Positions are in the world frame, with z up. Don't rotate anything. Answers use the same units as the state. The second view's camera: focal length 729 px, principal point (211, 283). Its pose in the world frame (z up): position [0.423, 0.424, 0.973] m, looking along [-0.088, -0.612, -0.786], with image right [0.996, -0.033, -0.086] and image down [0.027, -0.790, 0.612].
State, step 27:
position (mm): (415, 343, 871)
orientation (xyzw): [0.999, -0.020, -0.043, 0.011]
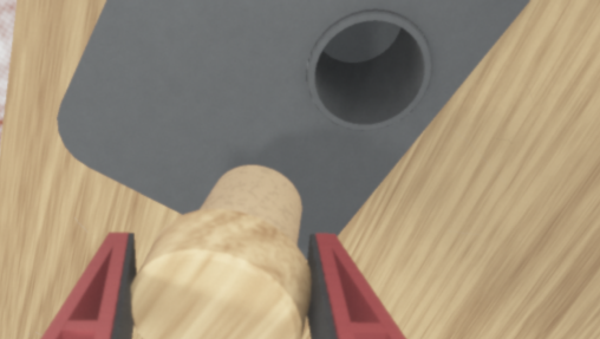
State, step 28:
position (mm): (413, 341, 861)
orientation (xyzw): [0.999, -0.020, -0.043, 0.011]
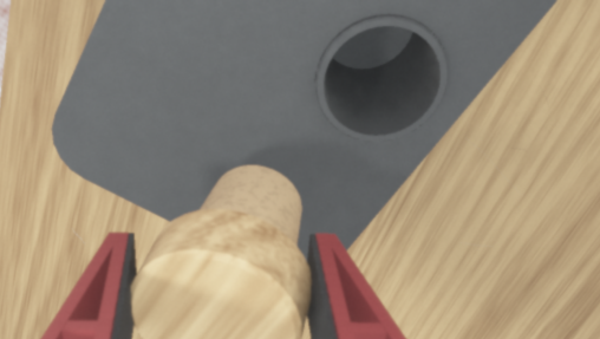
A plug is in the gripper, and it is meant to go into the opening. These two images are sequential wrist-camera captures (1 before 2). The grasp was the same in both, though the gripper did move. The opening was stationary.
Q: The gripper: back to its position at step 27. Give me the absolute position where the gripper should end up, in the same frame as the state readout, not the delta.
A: (415, 343, 871)
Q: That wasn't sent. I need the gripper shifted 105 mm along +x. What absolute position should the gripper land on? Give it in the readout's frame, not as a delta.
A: (518, 341, 861)
